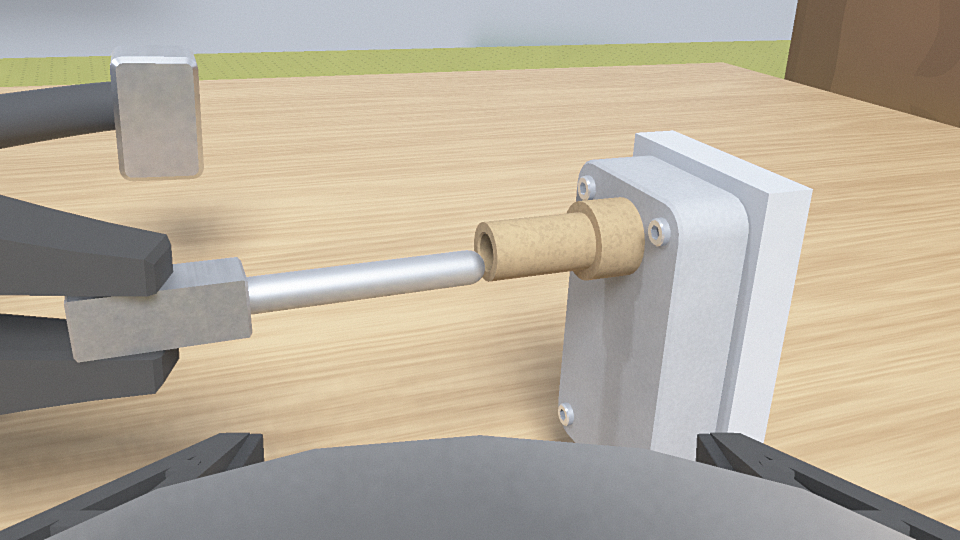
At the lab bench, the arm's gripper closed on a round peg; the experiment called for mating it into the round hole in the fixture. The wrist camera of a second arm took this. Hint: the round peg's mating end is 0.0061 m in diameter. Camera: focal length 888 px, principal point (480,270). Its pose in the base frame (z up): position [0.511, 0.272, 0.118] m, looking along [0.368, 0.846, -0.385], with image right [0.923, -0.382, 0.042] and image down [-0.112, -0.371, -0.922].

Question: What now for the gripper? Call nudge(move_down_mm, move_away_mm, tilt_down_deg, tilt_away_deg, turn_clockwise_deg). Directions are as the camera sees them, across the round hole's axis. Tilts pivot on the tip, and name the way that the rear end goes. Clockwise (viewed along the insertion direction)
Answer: nudge(-2.3, -1.1, -1, -2, 0)
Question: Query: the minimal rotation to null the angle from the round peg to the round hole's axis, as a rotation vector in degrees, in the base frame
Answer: [0, 1, 2]
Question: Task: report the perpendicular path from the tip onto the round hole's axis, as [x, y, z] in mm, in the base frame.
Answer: [0.0, -0.1, 2.5]
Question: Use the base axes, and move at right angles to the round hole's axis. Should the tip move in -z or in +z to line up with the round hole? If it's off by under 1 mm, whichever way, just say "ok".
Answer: +z
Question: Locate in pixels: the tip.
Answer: (483,265)
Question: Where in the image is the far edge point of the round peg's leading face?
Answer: (481,265)
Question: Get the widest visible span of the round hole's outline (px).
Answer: 37 px
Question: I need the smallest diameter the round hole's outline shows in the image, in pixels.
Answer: 14 px
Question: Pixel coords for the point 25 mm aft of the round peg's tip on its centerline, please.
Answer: (341,283)
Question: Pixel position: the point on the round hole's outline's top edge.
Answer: (483,233)
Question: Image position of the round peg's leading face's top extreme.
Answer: (482,257)
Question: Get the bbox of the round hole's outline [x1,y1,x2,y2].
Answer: [478, 233, 492, 270]
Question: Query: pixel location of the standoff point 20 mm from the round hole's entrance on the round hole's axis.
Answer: (373,264)
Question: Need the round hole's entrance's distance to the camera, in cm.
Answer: 15.3 cm
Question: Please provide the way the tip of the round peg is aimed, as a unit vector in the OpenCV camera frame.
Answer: [0.94, -0.12, 0.33]
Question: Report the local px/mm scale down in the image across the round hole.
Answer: 5.8
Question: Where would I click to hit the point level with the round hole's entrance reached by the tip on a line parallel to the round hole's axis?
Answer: (484,265)
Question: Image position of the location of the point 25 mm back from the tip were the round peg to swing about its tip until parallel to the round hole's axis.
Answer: (342,282)
